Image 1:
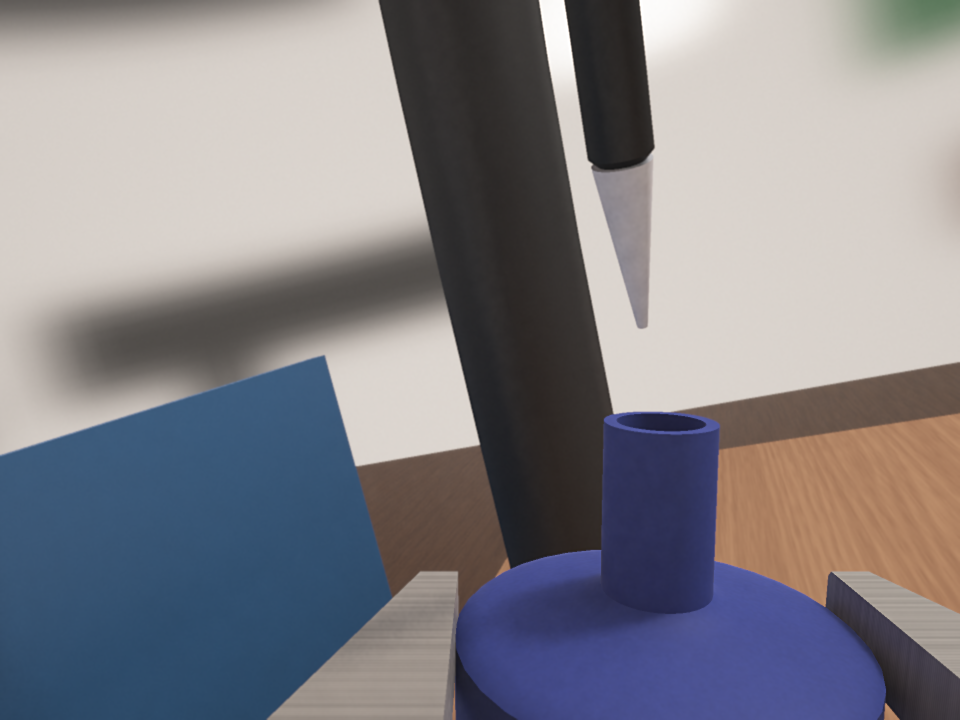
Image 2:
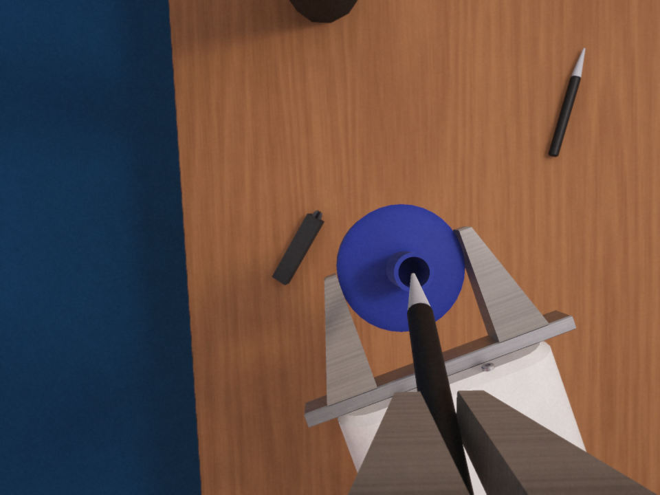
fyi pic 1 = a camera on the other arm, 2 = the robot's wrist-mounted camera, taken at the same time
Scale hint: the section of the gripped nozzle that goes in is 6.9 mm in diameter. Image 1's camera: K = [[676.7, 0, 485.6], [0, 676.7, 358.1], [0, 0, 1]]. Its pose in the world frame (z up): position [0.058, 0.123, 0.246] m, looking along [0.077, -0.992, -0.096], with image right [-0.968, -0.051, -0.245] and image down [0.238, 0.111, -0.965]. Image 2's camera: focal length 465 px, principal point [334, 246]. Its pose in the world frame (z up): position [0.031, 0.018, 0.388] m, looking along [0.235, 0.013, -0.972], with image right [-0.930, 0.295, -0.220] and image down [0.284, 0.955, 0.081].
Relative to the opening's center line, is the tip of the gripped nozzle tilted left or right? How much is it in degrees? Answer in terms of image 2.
Right, 4°
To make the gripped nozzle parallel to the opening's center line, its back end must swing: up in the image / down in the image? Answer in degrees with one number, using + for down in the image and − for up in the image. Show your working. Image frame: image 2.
Tip at [413, 275]
50 mm back along its center line: [432, 384]
If it were straight, that would be at [455, 291]
The difference has a component of 98.3 px down in the image
At about 4.51 px/mm, that's 98.3 / 4.51 = 21.8 mm
Its back end leans asin(21.8 / 50) = 26° that way, so its tip points up in the image
Final answer: -26
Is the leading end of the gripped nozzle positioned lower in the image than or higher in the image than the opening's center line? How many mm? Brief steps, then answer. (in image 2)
Tip at [413, 275], opening at [414, 272]
Gap along the axis ≈ 12.1 mm
Pushed straight in, it lands at [406, 272]
Its miss has a component of 0.1 px down in the image
Scale that way ≈ 2.86 px/mm
Offset = 0.1 / 2.86 = 0.0 mm
Final answer: 0.0 mm
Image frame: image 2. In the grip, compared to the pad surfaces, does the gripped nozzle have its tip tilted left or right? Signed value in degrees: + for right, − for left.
5
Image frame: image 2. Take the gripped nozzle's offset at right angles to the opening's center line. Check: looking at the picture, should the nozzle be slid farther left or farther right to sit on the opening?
Farther right
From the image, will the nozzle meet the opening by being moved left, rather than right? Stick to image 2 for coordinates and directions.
No
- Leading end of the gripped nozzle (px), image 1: [642, 326]
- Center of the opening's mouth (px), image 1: [660, 421]
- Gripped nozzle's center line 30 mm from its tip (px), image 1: [611, 75]
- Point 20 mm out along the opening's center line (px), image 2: [426, 276]
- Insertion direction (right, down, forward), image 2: [-0.01, -0.01, 1.00]
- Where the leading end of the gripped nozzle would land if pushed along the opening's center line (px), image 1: [640, 420]
